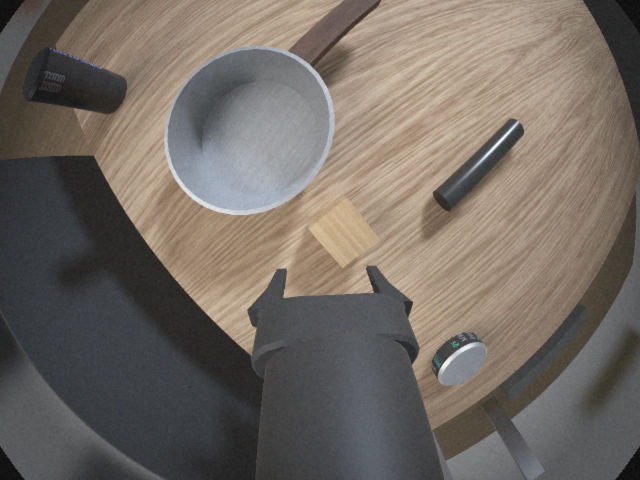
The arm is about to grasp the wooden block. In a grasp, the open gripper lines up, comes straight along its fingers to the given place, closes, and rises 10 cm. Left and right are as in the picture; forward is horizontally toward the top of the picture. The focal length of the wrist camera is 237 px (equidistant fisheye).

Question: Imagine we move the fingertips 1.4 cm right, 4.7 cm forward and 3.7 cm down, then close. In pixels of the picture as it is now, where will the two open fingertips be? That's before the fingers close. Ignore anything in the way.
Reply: (305, 204) and (374, 202)

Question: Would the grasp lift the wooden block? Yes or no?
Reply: No

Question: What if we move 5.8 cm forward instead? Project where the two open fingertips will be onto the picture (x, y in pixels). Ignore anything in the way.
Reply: (284, 194) and (369, 192)

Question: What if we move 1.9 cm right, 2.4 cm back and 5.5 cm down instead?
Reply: (311, 270) and (371, 268)

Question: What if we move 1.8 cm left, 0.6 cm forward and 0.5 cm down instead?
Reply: (264, 260) and (342, 258)

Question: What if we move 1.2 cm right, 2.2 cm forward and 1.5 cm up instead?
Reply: (301, 249) and (389, 246)
